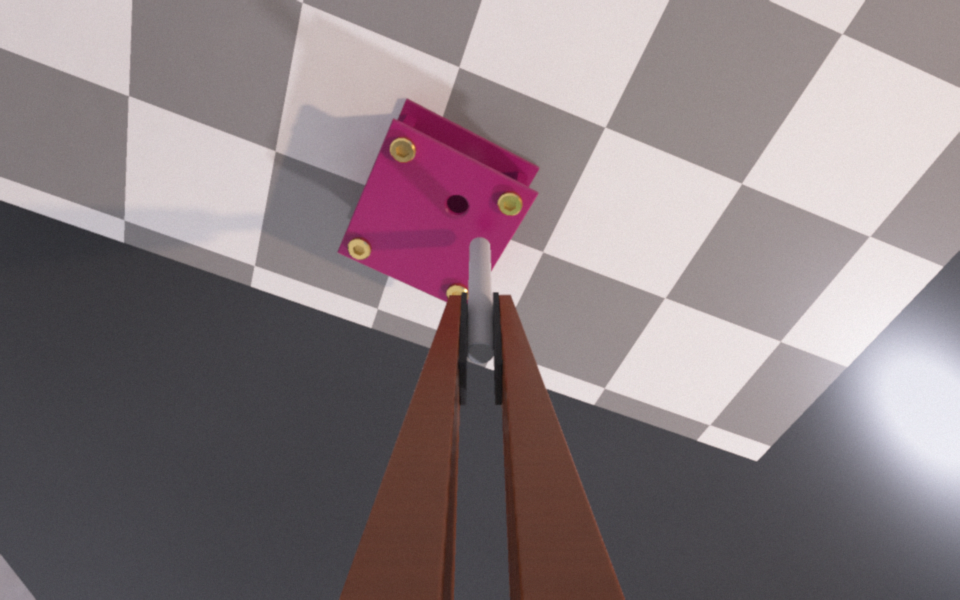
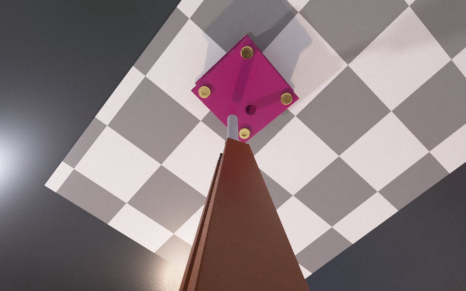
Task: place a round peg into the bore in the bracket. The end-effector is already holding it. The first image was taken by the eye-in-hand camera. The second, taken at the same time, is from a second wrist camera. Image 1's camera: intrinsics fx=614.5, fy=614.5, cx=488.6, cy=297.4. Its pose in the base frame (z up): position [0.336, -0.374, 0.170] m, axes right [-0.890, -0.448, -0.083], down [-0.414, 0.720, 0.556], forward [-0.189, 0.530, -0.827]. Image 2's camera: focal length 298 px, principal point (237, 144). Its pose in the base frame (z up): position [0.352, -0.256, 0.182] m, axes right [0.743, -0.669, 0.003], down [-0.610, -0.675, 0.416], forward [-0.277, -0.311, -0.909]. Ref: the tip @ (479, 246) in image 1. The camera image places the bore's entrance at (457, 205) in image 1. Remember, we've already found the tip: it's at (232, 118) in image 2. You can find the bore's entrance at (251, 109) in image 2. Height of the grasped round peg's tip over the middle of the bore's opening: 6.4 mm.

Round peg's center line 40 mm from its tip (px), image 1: (480, 328)
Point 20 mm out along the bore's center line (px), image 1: (446, 241)
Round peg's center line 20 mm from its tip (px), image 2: (232, 136)
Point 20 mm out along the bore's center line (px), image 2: (252, 121)
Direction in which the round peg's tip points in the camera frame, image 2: [-0.02, -0.51, 0.86]
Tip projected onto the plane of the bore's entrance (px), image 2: (232, 115)
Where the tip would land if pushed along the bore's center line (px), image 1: (482, 234)
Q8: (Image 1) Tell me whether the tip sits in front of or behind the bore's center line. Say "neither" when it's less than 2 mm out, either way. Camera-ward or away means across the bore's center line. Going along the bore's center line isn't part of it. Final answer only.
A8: Behind
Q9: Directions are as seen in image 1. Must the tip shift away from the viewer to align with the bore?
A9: No
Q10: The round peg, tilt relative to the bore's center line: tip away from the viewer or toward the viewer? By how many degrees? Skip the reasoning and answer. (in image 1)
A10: Away, 4°
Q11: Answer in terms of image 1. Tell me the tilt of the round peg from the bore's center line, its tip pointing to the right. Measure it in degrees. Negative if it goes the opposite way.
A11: -5
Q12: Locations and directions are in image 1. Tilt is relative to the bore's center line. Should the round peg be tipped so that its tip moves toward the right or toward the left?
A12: Its tip should move toward the right.
